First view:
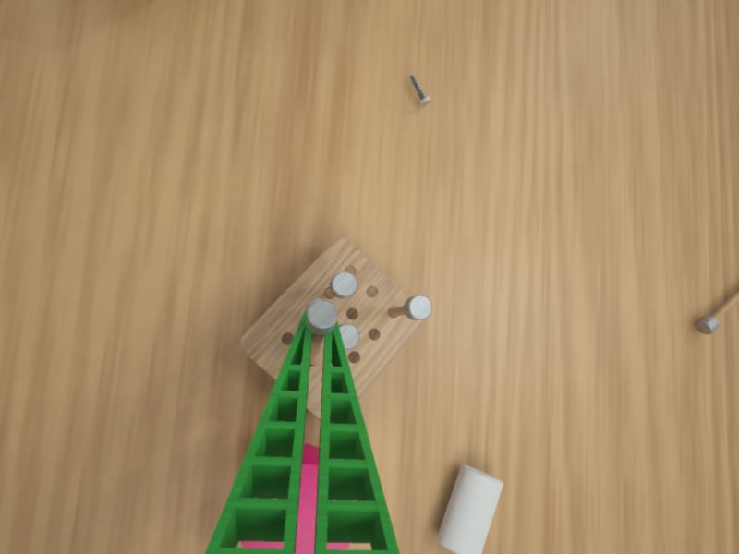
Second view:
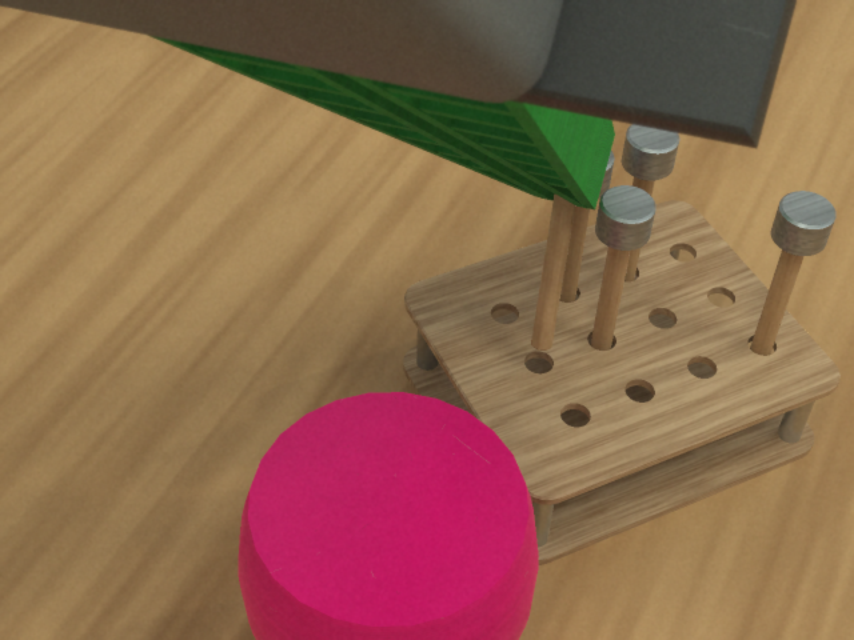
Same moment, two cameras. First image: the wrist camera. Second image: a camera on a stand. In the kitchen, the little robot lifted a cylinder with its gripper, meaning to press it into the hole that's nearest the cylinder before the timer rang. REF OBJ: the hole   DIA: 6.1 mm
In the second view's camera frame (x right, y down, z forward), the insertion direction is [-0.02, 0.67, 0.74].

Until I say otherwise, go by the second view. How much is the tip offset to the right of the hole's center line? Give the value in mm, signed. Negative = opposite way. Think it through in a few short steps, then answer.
Tip at (541, 345), hole at (538, 362)
Gap along the axis ≈ 5.2 mm
Pushed straight in, it lands at (539, 362)
Its miss has a component of 0.1 px to the right
Scale that way ≈ 4.89 px/mm
Offset = 0.1 / 4.89 = 0.0 mm
So: 0.0
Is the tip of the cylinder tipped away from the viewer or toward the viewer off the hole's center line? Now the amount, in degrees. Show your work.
Tip at (541, 345)
30 mm back along its center line: (563, 210)
If it were straight, that would be at (556, 239)
The difference has a component of 35.0 px away from the viewer
At about 3.63 px/mm, that's 35.0 / 3.63 = 9.6 mm
Its tail end leans asin(9.6 / 30) = 19° that way, so its tip points toward the viewer
So: 19° toward
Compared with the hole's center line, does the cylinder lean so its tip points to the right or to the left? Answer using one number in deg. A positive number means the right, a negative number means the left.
-1
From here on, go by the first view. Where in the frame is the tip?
(312, 360)
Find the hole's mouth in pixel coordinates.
(311, 360)
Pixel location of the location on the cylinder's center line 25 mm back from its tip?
(315, 344)
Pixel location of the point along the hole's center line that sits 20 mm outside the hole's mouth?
(316, 362)
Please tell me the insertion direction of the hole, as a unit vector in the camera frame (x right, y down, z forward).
[-0.21, 0.11, 0.97]
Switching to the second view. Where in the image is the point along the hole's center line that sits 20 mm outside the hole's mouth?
(548, 295)
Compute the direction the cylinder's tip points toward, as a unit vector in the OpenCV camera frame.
[-0.09, 0.87, 0.49]
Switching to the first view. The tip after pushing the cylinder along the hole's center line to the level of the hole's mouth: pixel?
(311, 359)
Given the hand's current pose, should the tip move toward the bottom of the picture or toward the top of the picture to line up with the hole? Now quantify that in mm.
0.1 mm down
